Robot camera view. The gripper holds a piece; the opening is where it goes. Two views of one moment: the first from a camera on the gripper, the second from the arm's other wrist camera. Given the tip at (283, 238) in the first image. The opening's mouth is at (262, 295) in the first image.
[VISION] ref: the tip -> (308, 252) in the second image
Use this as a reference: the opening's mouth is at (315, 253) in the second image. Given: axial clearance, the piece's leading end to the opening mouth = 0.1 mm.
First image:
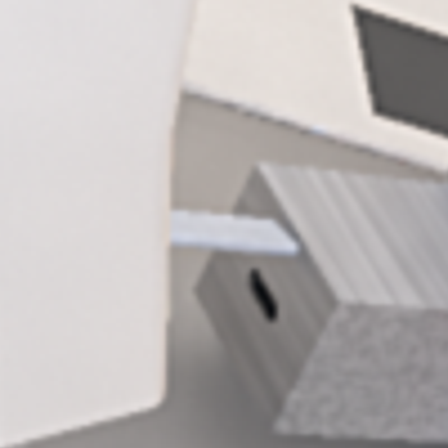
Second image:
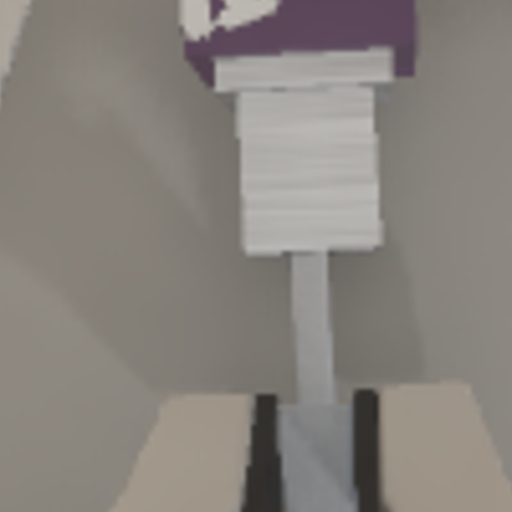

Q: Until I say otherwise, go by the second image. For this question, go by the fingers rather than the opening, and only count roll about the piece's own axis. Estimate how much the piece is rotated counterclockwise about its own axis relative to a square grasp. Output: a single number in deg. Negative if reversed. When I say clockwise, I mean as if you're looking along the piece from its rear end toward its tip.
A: +11

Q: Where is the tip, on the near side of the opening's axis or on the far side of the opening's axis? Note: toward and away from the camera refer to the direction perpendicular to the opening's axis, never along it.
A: near side

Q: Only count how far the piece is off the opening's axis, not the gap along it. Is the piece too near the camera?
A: Yes

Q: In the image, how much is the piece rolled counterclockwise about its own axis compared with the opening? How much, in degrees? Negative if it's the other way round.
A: +11

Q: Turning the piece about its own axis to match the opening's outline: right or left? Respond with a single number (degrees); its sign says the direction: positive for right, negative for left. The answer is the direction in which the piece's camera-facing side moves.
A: +11

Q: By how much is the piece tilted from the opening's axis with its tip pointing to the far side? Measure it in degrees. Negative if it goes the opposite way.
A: 0
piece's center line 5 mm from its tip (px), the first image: (212, 231)
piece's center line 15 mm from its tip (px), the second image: (316, 406)
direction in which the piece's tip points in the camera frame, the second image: [-0.06, -0.98, 0.20]
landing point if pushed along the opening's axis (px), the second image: (308, 251)
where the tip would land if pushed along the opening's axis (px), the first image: (285, 238)
